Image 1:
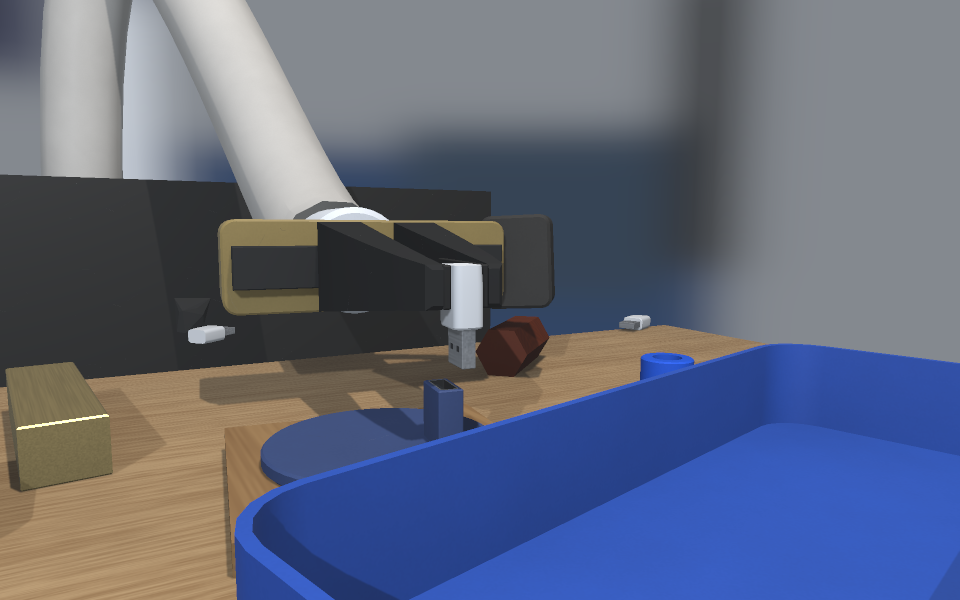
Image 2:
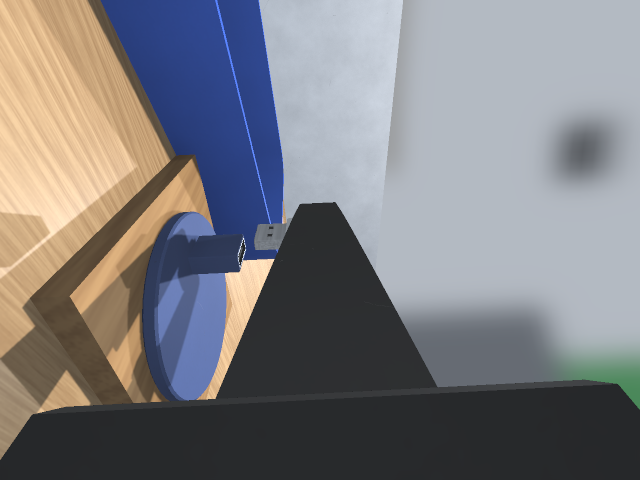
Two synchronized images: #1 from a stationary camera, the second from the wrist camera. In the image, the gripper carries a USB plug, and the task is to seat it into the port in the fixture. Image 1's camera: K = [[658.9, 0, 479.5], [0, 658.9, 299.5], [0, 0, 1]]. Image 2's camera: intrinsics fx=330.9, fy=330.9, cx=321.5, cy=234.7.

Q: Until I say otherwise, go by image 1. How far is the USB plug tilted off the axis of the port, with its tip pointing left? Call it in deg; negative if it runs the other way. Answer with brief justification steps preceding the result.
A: Tip at (461, 365)
30 mm back along its center line: (461, 267)
If it were straight, that would be at (462, 267)
The difference has a component of 0.8 px left
At about 3.31 px/mm, that's 0.8 / 3.31 = 0.2 mm
Its back end leans asin(0.2 / 30) = 0° that way
Answer: 0

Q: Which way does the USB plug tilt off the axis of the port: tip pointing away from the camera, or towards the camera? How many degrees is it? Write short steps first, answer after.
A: If it were straight, the USB plug would be seen about 78° from end-on
It's seen about 78° from end-on
Its back end leans 78 - 78 = 0°
Answer: 0°
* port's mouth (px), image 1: (443, 384)
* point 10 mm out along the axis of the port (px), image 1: (442, 352)
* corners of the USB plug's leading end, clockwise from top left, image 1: (448, 362), (461, 361), (476, 368), (462, 369)
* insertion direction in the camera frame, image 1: [-0.01, 0.99, 0.11]
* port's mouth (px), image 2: (241, 252)
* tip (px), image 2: (256, 236)
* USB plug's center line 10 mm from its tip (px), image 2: (282, 235)
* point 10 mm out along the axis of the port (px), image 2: (267, 251)
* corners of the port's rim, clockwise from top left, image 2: (243, 238), (245, 248), (240, 267), (237, 256)
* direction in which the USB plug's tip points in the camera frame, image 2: [-1.00, 0.04, -0.01]
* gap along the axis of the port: 6.2 mm
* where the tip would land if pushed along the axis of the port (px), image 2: (240, 237)
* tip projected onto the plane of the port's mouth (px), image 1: (461, 385)
